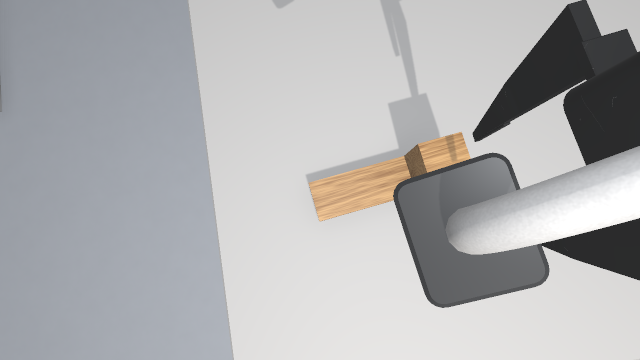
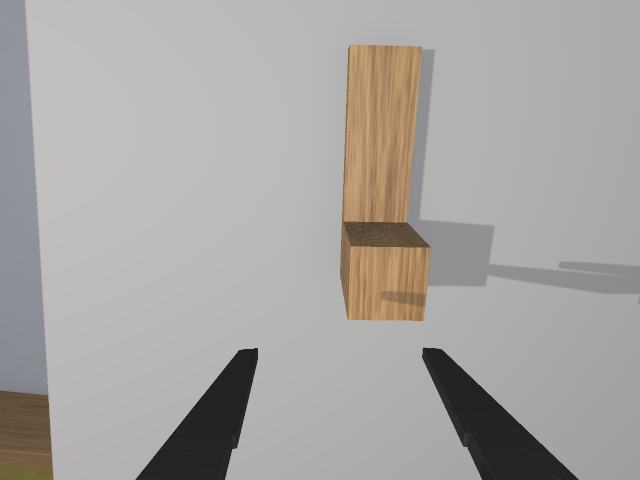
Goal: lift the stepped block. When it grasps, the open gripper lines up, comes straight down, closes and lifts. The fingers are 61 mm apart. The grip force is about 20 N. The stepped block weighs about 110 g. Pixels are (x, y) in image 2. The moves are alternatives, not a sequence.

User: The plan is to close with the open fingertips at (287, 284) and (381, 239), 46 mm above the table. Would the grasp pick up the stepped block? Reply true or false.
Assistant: false

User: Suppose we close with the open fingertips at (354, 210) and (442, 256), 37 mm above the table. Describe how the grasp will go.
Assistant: It slips out as the fingers close.

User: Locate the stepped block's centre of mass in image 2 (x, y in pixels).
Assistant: (378, 223)

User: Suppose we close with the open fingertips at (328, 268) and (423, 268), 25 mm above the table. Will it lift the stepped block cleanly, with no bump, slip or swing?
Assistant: Yes

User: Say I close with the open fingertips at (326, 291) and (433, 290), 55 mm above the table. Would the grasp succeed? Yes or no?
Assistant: Yes

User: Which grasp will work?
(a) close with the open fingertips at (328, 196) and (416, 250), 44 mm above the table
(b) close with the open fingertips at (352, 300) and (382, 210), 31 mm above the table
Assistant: (b)
